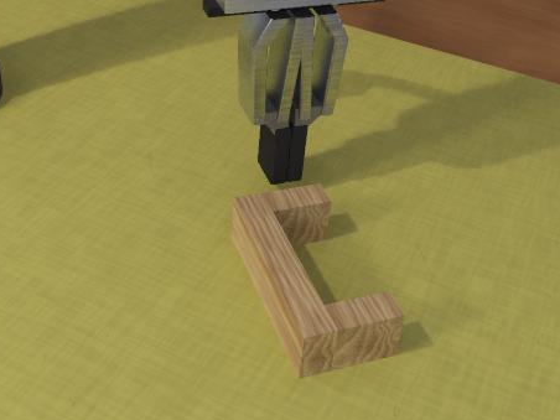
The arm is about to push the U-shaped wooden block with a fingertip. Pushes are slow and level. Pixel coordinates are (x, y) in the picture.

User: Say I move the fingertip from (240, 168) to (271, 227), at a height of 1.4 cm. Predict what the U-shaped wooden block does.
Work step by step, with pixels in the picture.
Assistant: In the picture, it goes mostly down.
The center of mass is at (297, 275).
The push's line passes through the center of mass.
Pushing down, through the center of mass, slides it with almost no turn.
Answer: It slides along with almost no turn.
